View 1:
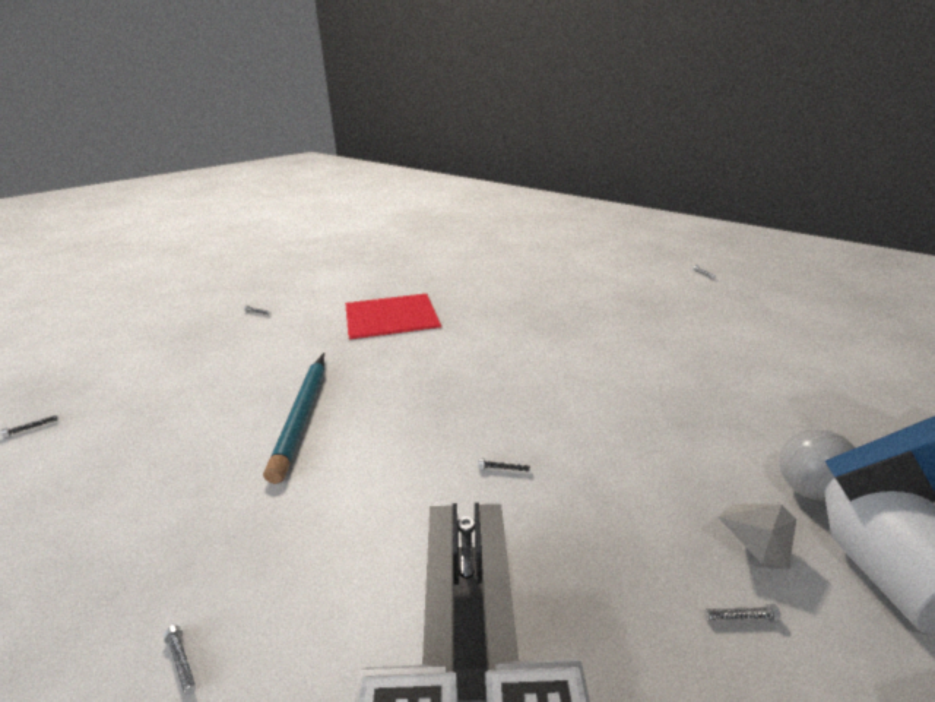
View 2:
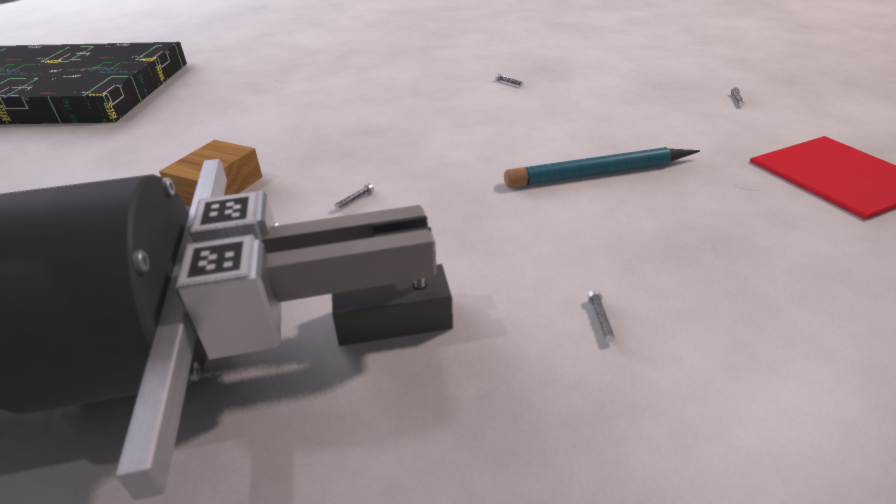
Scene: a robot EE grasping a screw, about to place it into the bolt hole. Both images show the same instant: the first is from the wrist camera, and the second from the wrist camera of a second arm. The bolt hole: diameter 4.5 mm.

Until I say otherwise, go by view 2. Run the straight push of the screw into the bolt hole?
Yes. It's lined up and straight, so slide it straight in.
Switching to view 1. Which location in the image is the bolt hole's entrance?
(466, 571)
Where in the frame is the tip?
(467, 571)
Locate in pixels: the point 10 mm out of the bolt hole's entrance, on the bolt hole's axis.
(465, 547)
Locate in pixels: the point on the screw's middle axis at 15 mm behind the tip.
(466, 534)
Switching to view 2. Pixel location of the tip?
(419, 285)
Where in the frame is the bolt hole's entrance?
(419, 285)
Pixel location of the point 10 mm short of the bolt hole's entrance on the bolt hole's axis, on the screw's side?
(417, 259)
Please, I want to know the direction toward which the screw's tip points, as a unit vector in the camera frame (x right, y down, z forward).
[0.03, 0.79, 0.61]
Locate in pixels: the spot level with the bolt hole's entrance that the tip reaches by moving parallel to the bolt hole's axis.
(419, 286)
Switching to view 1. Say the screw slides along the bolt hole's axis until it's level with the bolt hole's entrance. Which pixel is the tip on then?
(467, 571)
